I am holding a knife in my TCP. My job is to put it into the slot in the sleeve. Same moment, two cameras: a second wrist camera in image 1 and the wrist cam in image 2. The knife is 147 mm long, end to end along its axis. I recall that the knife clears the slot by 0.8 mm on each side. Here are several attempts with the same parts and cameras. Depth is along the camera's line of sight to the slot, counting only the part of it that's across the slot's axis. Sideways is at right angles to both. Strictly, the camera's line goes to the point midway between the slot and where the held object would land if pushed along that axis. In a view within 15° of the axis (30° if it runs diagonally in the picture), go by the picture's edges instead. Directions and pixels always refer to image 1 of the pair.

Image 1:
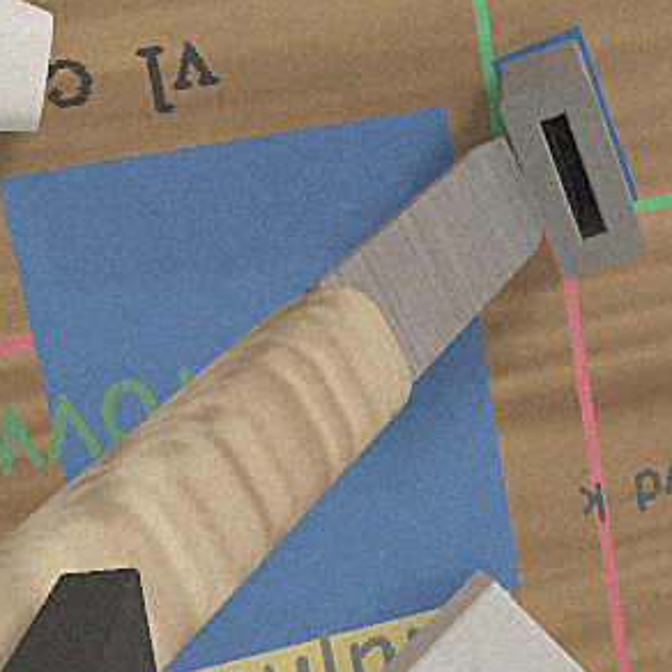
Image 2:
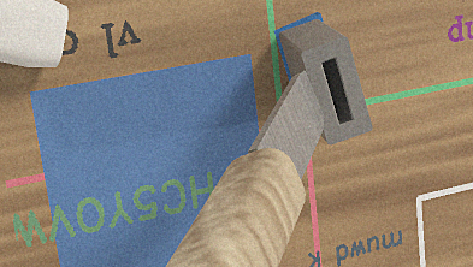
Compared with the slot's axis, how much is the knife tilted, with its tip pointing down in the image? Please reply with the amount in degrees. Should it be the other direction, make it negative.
-7
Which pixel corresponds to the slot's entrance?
x=573, y=178
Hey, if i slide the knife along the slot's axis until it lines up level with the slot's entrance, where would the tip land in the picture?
x=522, y=178

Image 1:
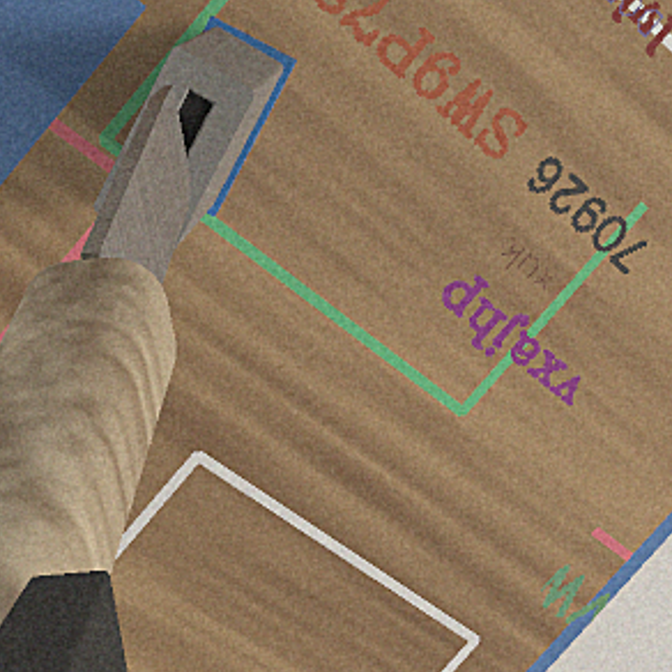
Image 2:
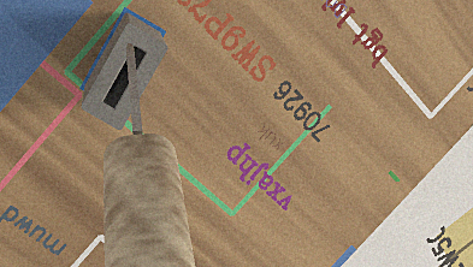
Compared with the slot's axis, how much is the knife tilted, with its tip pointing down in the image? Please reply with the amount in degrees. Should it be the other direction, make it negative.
-12
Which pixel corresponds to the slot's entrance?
x=173, y=150
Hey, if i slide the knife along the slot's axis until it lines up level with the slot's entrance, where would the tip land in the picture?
x=185, y=126

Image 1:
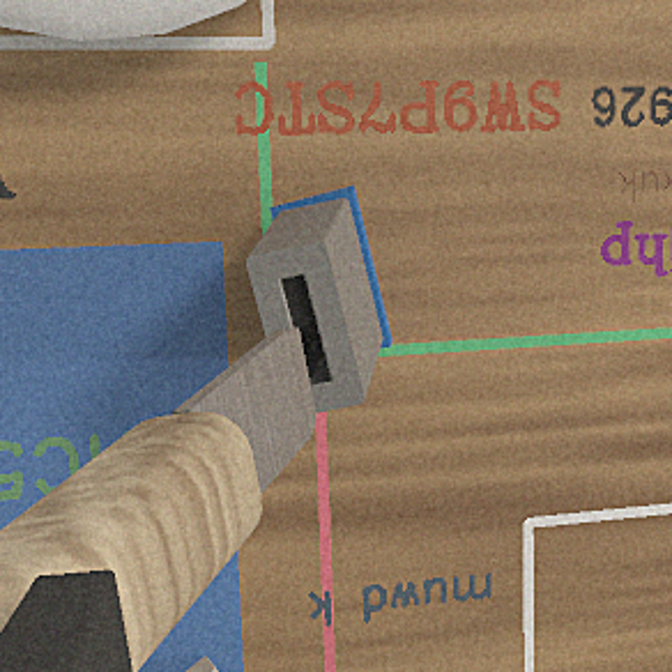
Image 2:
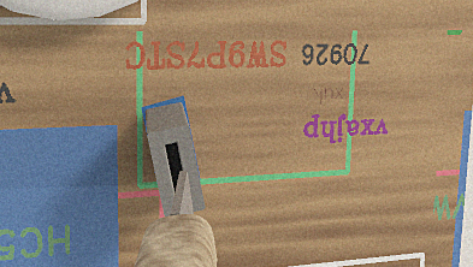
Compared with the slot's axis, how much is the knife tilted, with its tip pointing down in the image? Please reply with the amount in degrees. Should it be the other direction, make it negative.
4
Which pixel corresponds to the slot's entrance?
x=306, y=331
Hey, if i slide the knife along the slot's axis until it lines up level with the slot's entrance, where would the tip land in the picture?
x=321, y=334

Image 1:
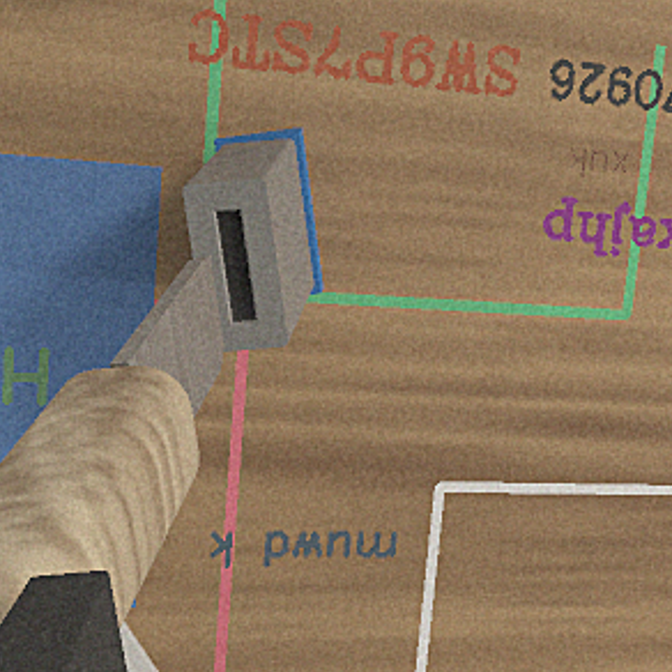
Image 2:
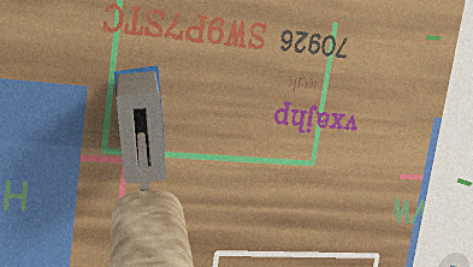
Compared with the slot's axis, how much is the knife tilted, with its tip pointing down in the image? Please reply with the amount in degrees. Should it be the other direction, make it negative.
0
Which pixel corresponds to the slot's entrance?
x=236, y=267
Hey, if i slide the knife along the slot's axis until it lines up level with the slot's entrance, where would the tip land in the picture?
x=236, y=267

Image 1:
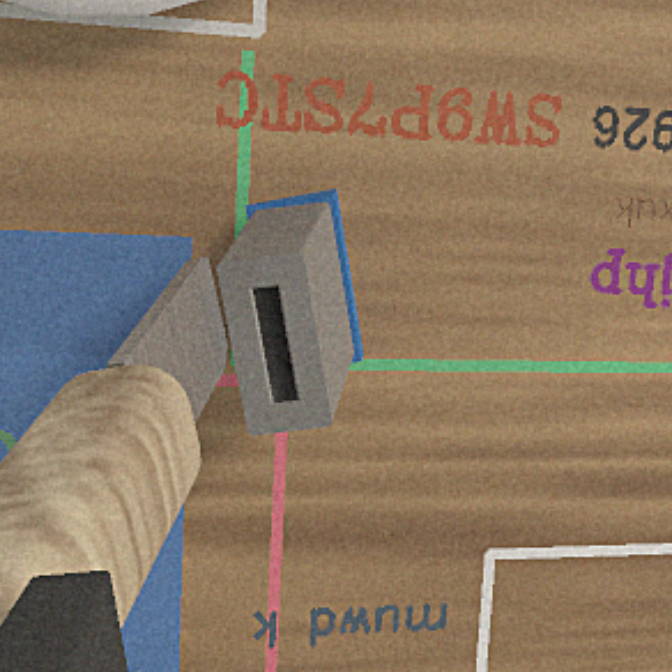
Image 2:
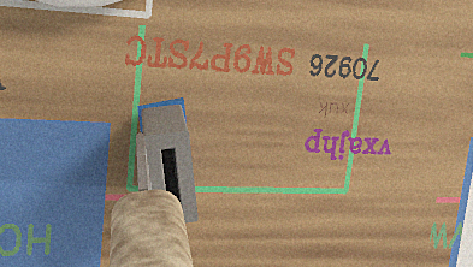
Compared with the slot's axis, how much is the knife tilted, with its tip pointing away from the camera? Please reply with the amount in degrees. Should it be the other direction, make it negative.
0
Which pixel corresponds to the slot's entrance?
x=275, y=345
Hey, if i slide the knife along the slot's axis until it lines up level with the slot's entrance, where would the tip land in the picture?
x=218, y=295

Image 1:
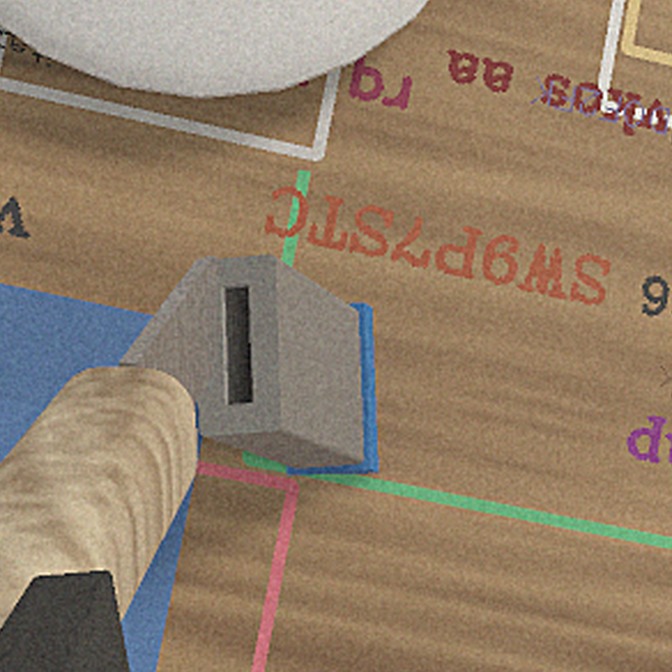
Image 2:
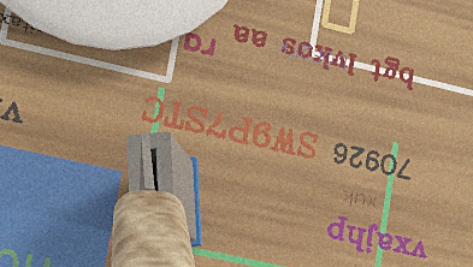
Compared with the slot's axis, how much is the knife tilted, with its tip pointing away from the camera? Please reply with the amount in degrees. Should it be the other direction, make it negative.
23
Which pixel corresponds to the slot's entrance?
x=237, y=345
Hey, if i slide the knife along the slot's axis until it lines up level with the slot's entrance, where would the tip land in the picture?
x=236, y=313
